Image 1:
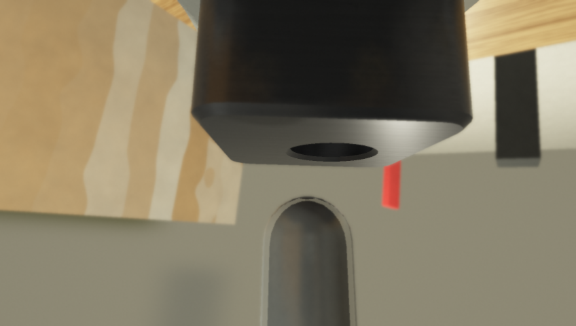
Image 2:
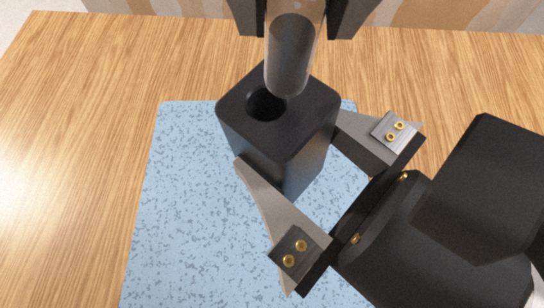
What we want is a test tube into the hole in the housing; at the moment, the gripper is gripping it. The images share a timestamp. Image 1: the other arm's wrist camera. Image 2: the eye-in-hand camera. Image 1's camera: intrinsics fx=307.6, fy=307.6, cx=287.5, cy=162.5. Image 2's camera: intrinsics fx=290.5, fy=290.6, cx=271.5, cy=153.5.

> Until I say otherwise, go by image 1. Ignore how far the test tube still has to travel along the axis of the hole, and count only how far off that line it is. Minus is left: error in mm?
-4.3 mm

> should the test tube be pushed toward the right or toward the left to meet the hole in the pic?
toward the right

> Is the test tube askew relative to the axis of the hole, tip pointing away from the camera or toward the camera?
away

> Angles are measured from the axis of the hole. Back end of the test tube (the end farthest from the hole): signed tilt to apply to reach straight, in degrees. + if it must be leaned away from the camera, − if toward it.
7.5°

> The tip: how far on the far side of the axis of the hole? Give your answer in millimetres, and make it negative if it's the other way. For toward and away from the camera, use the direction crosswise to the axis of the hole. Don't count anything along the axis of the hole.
-5.8

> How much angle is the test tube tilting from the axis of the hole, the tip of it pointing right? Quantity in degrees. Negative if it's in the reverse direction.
-1.7

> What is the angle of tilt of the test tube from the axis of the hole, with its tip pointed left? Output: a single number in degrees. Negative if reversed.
1.7

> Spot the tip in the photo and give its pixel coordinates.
(307, 197)

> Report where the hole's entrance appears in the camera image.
(330, 153)

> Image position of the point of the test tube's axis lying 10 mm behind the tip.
(307, 256)

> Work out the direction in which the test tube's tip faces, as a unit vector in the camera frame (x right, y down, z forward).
[0.01, -0.95, 0.30]

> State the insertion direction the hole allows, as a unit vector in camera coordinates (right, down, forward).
[0.03, -0.98, 0.17]

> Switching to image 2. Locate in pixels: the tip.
(284, 87)

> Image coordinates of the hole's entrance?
(266, 102)

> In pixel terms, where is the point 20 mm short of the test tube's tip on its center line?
(289, 53)

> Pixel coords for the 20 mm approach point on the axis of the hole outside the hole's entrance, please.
(262, 69)

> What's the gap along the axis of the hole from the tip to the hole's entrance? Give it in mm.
9.2 mm

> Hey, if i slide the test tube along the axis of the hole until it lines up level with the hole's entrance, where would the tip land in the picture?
(284, 101)

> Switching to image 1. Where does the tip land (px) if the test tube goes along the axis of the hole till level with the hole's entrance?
(308, 146)

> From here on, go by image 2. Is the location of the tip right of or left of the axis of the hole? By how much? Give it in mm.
7.2 mm right
